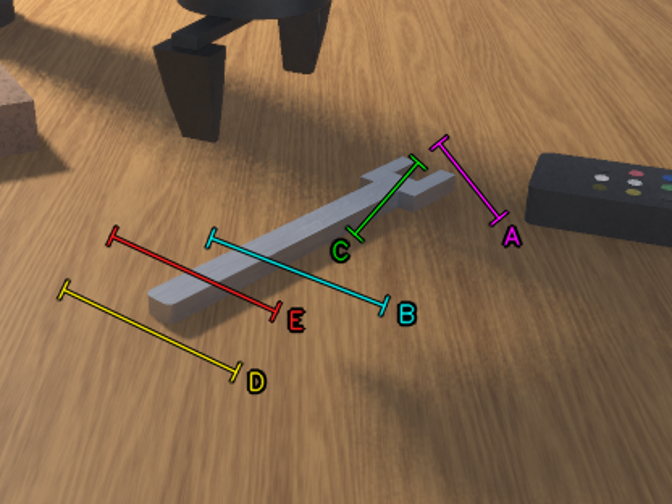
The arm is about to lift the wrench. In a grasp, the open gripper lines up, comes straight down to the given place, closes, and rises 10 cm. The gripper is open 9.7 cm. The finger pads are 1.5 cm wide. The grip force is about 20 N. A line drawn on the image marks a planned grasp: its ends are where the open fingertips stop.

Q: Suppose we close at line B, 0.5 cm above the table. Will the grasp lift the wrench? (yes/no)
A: yes
